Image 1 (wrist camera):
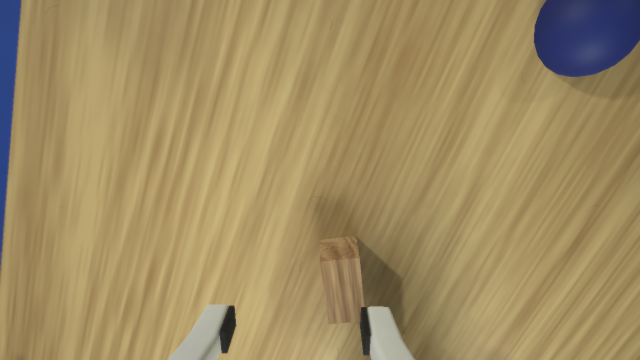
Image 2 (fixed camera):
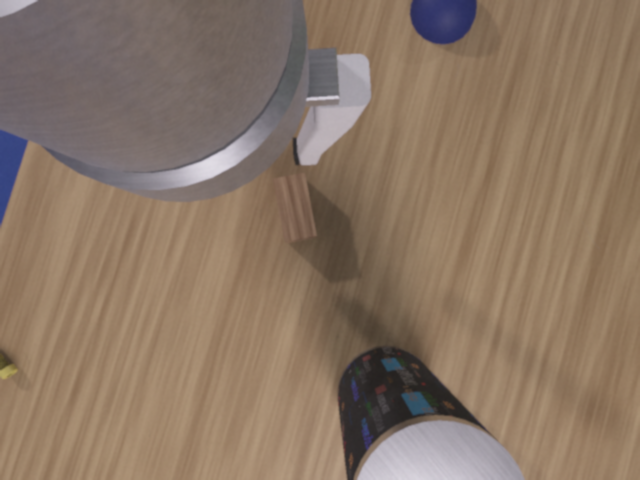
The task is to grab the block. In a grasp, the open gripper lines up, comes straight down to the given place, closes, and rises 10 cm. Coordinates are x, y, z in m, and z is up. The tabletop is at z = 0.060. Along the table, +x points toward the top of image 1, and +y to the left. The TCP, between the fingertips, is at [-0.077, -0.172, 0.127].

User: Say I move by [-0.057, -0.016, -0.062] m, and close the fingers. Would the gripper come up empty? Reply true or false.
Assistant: true

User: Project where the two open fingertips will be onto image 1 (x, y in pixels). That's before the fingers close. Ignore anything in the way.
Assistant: [292, 321] and [374, 322]

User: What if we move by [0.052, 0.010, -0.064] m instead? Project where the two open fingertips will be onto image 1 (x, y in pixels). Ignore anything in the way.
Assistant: [236, 150] and [333, 151]
